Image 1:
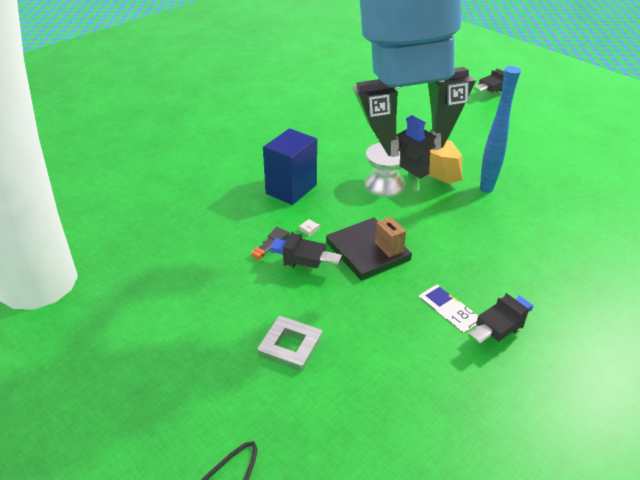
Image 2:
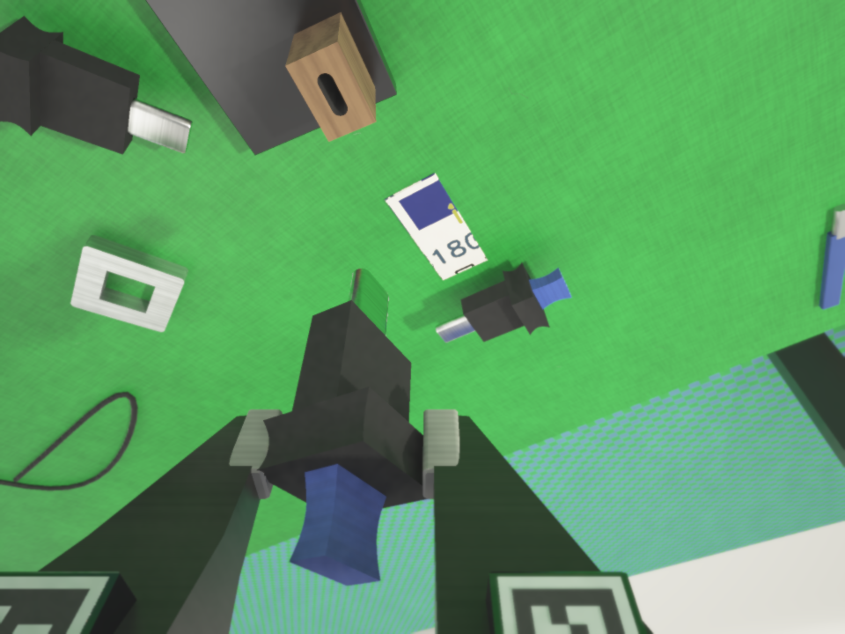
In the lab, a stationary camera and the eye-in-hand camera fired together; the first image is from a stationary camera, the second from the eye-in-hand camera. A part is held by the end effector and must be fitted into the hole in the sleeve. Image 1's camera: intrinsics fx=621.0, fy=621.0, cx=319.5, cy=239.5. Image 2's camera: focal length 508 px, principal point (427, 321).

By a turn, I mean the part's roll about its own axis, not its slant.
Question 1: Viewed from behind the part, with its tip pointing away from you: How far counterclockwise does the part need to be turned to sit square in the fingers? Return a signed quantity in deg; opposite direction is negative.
-29

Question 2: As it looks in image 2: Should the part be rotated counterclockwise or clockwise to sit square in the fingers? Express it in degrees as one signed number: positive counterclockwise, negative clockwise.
-29

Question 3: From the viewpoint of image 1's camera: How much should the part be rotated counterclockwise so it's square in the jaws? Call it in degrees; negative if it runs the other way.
-29

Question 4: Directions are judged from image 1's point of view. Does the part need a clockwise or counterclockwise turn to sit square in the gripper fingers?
clockwise
